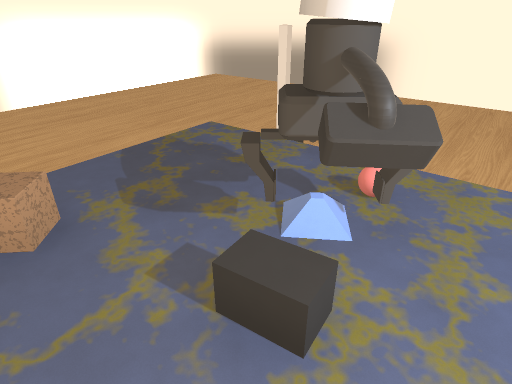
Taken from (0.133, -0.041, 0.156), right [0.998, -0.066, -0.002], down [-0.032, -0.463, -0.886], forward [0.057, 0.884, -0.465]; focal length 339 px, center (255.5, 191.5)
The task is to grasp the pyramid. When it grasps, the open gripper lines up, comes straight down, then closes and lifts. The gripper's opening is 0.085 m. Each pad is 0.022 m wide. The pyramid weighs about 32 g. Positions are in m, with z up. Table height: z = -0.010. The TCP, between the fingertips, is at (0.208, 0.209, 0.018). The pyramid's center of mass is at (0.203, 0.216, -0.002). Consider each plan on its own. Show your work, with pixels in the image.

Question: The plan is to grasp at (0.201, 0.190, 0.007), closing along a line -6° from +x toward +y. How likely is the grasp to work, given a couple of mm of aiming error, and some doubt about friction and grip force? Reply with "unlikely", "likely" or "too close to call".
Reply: Open fingertips: (268, 218) and (373, 220)
Their height above the table: 0.017 m
Way in: clear.
Between the pads: nothing. They close 0.001 m short of it.
Answer: unlikely

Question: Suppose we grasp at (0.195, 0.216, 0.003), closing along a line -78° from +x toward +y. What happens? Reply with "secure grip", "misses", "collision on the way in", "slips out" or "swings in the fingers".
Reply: Open fingertips: (289, 186) and (327, 234)
Their height above the table: 0.013 m
Way in: clear.
The fingers overlap it by 0.012 m from their tips.
They meet a corner or a slope.
That's too steep for friction to hold.
Answer: slips out

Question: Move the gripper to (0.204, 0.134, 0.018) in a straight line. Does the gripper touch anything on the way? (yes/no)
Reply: Path of the gripper's tip: (325, 196) to (346, 250)
Height above the table: 0.028 m to 0.028 m
After 0.065 m, a finger hits the box at (266, 234).
Answer: yes

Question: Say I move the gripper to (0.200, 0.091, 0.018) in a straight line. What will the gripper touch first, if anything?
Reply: Path of the gripper's tip: (325, 196) to (363, 300)
Height above the table: 0.028 m to 0.028 m
After 0.065 m, a finger hits the box at (265, 234).
Answer: The box
